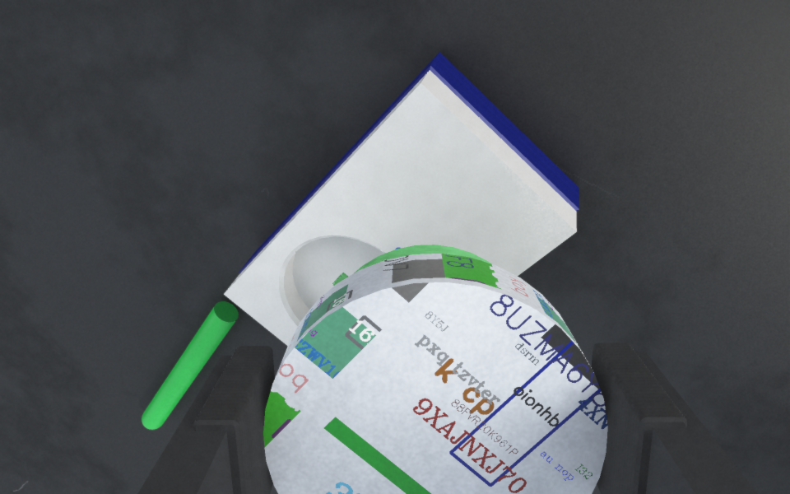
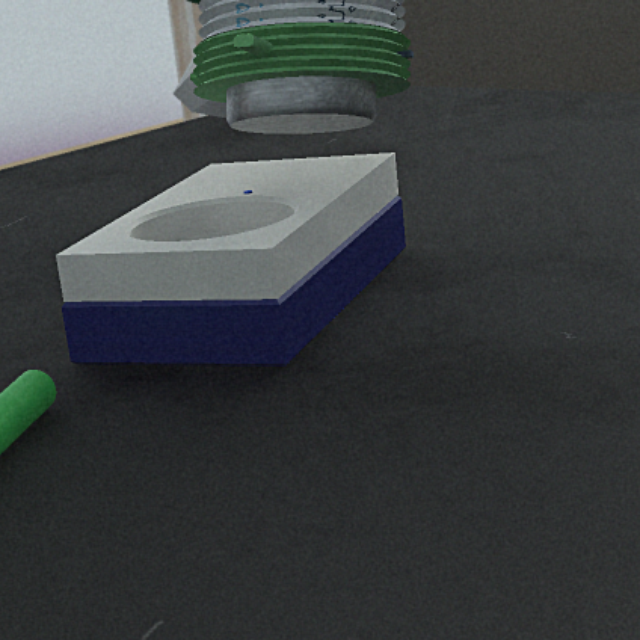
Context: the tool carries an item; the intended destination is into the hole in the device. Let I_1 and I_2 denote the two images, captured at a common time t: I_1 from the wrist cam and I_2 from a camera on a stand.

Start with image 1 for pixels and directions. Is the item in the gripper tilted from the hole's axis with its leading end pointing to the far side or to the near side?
Far side
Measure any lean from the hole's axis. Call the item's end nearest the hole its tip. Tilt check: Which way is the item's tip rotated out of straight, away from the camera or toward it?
The tip is rotated 17° away from the camera.
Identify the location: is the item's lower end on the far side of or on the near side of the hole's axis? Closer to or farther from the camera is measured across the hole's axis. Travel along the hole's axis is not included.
Near side
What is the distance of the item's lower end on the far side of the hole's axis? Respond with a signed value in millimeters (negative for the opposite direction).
-12.0
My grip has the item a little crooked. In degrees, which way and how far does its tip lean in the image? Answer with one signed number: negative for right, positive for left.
7°
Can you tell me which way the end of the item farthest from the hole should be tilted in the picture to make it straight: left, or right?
Left
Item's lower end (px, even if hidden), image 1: (426, 331)
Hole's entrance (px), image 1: (346, 297)
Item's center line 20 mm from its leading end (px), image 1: (429, 372)
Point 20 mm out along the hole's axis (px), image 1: (321, 346)
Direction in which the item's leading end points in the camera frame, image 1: [0.02, -0.29, 0.96]
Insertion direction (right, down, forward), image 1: [0.23, -0.50, 0.84]
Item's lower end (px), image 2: (300, 124)
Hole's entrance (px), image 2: (211, 217)
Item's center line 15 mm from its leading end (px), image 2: (300, 53)
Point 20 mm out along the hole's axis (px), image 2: (198, 124)
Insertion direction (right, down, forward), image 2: [0.16, 0.93, 0.33]
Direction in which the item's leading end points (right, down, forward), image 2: [0.01, 1.00, 0.05]
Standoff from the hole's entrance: 14.9 mm
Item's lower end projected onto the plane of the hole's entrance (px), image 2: (308, 192)
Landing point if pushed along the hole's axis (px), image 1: (437, 295)
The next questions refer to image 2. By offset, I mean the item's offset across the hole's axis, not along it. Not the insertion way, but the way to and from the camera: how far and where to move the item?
12.0 mm closer to the camera
